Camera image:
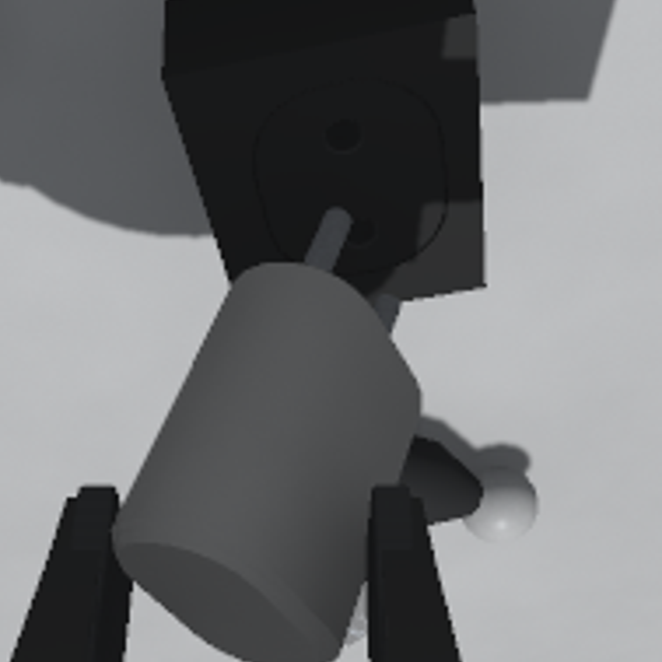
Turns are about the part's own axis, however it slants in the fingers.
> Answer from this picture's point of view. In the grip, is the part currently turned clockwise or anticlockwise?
anticlockwise
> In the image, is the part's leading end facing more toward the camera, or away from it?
away
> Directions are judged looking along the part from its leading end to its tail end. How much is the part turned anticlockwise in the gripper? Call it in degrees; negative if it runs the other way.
-30.7
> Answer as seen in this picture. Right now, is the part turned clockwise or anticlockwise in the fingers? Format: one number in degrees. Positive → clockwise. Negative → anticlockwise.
-30.7
